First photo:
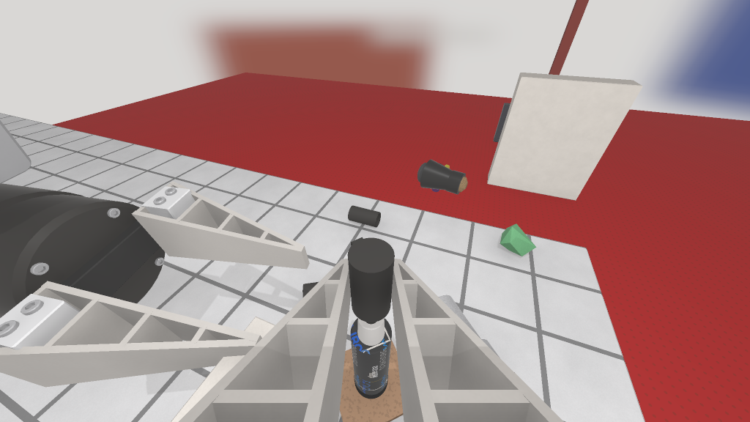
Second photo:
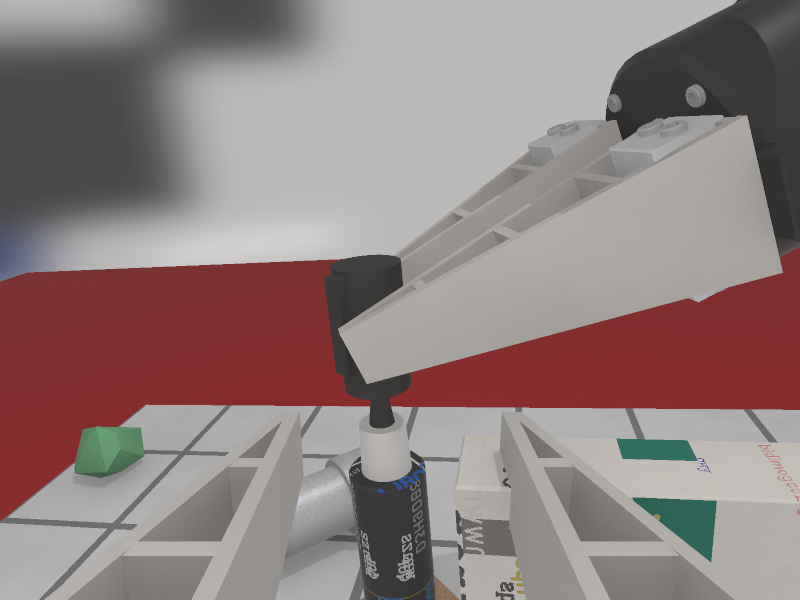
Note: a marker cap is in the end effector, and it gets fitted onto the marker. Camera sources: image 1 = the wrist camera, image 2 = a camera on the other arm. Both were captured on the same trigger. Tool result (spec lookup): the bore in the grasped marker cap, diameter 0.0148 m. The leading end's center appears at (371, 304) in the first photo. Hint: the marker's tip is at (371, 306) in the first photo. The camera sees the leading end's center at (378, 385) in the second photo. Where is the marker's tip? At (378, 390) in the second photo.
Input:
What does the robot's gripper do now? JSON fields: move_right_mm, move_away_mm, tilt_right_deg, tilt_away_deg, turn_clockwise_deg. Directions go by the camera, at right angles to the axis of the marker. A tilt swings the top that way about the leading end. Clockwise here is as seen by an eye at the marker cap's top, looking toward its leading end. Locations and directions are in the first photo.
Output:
{"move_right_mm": 0.0, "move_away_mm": 0.0, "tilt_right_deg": 0, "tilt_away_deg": 0, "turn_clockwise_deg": 0}
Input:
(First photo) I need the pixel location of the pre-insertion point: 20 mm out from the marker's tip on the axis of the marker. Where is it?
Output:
(371, 279)
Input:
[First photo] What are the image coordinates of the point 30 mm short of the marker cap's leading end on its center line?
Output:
(371, 260)
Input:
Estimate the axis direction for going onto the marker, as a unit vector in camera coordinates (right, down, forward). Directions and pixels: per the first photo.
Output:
[0.00, 0.79, 0.62]
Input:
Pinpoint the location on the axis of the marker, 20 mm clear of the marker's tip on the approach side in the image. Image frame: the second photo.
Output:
(371, 320)
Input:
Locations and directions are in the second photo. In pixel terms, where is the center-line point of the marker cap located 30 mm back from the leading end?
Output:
(366, 276)
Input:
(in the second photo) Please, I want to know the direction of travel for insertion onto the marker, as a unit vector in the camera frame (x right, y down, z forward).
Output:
[0.08, 0.95, 0.30]
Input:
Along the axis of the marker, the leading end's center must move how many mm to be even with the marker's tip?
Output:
1.6 mm
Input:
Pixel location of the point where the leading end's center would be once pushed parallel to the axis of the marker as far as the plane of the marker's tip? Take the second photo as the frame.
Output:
(378, 390)
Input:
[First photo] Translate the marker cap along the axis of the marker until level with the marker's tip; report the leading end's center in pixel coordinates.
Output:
(371, 306)
